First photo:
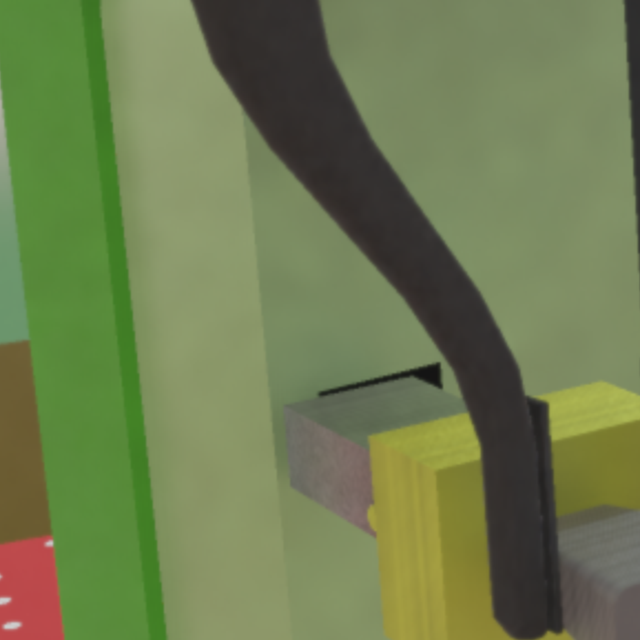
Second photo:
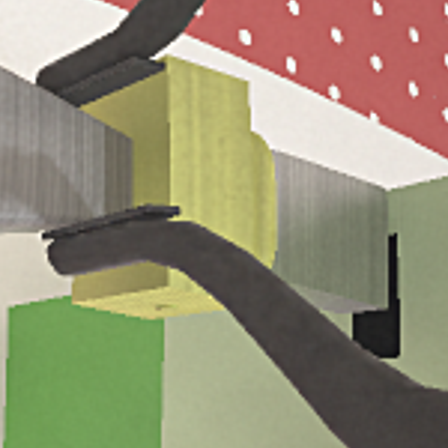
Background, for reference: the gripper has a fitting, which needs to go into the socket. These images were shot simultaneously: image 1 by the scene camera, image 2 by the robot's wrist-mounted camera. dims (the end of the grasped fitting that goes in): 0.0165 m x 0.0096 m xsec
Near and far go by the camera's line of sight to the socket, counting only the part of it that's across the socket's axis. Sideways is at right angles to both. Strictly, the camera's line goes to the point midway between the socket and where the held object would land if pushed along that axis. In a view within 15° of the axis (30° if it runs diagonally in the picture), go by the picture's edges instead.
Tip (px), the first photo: [349, 429]
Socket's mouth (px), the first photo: [383, 417]
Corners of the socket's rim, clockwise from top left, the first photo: [317, 392], [440, 361], [446, 440], [325, 474]
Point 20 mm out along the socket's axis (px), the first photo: [478, 454]
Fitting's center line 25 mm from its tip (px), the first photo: [455, 484]
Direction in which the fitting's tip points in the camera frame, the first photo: [-0.52, -0.14, 0.84]
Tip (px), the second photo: [366, 252]
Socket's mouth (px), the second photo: [375, 298]
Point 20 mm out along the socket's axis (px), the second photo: [283, 282]
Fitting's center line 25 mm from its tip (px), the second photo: [246, 217]
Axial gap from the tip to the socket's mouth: 2.2 mm
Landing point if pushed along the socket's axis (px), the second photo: [375, 254]
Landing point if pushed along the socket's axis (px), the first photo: [339, 425]

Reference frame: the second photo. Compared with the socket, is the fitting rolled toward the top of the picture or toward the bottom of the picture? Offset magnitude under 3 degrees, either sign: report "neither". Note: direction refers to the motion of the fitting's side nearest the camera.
neither

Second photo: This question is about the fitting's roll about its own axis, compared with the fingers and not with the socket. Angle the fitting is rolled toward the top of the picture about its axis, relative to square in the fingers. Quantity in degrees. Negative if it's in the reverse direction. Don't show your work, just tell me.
0.0

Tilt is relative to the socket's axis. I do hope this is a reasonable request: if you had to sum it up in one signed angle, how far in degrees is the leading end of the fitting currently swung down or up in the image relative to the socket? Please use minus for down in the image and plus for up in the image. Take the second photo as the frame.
-3.5°

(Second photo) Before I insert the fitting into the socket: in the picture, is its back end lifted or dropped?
Lifted

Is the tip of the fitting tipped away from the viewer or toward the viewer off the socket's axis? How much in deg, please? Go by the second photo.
1.2 degrees toward

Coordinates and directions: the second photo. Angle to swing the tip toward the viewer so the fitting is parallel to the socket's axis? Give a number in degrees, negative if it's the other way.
-1.2

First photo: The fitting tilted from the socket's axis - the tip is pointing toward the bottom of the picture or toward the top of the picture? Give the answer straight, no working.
Up

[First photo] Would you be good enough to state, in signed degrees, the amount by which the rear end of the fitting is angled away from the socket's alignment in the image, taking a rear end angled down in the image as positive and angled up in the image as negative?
+2.3°

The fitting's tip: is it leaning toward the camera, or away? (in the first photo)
away

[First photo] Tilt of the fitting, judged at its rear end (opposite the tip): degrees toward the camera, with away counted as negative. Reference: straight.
2.9°
